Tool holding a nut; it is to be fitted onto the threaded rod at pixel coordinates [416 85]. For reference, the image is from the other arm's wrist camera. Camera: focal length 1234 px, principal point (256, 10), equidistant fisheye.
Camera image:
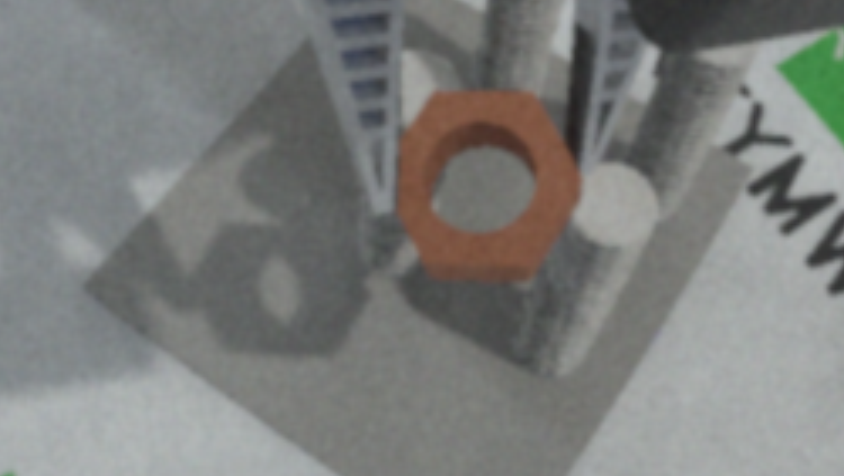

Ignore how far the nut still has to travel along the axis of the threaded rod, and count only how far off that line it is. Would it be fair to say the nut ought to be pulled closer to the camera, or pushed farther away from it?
pushed

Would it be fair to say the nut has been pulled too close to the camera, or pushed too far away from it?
pulled

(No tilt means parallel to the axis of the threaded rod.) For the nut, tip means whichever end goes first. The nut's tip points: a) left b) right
b

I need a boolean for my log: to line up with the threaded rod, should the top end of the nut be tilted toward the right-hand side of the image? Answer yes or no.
yes

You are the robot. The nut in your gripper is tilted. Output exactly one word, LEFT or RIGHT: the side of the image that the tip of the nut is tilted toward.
RIGHT

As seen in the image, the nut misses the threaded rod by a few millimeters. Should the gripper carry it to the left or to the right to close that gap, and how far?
To the left, 18 mm

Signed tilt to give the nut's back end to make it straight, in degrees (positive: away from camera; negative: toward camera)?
+16.2°

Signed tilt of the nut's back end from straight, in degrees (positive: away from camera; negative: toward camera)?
-16.2°
